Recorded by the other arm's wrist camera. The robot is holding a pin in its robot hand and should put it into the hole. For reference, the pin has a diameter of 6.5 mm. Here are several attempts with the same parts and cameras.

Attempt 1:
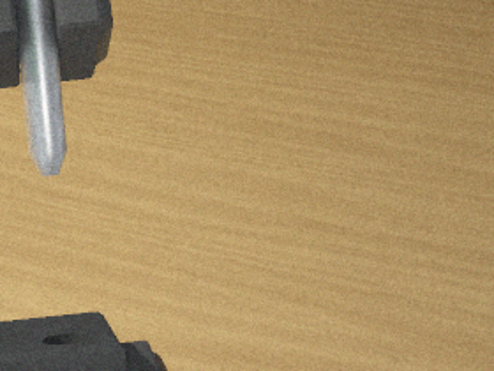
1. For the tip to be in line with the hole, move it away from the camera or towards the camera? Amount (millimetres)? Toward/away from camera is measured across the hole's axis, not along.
0.1 mm away

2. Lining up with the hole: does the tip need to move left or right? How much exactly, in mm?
0.0 mm
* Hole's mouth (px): (65, 338)
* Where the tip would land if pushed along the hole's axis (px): (66, 338)

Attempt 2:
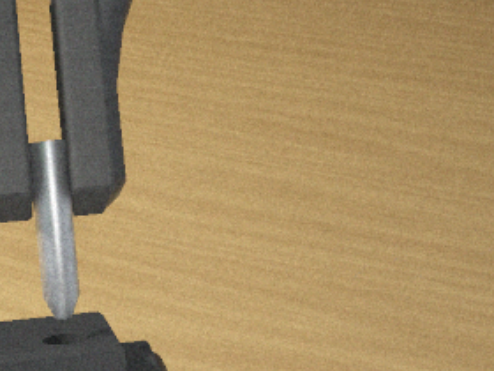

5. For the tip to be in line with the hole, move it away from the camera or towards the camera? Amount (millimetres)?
1.6 mm away

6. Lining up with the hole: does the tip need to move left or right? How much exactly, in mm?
0.0 mm
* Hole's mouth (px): (65, 338)
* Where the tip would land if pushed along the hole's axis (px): (65, 340)

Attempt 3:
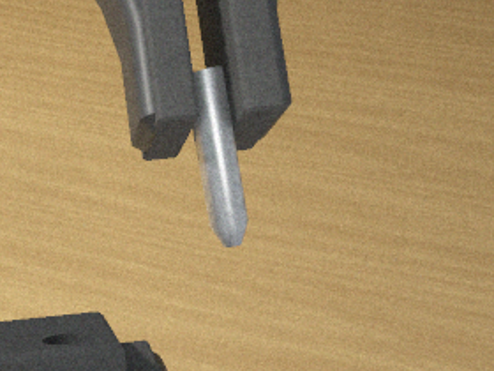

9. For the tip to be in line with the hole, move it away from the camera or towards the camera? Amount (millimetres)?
6.2 mm towards

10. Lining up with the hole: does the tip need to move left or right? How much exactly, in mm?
29.9 mm left
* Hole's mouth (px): (65, 338)
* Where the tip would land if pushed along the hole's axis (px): (237, 319)

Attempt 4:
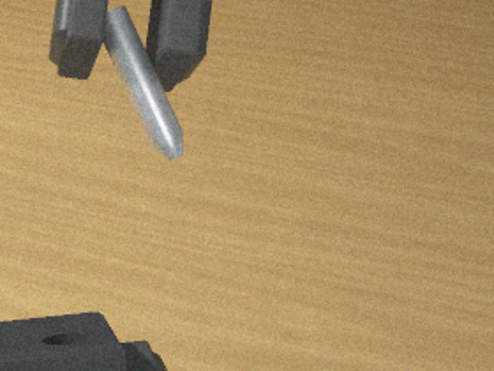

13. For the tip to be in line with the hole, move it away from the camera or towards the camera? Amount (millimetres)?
22.1 mm towards

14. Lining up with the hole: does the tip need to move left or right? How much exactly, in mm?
22.6 mm left
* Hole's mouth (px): (65, 338)
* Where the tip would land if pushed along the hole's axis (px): (186, 304)

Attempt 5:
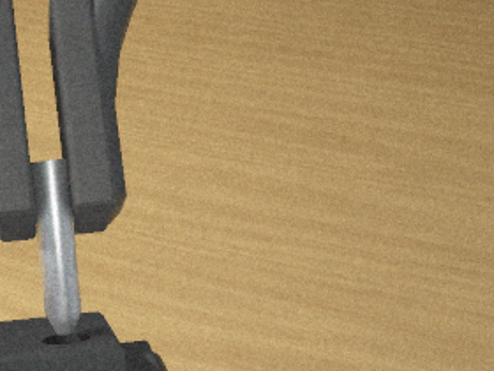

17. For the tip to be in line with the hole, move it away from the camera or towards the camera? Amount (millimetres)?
0.0 mm

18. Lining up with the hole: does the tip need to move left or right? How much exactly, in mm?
0.0 mm
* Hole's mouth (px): (65, 338)
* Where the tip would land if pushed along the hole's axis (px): (65, 338)
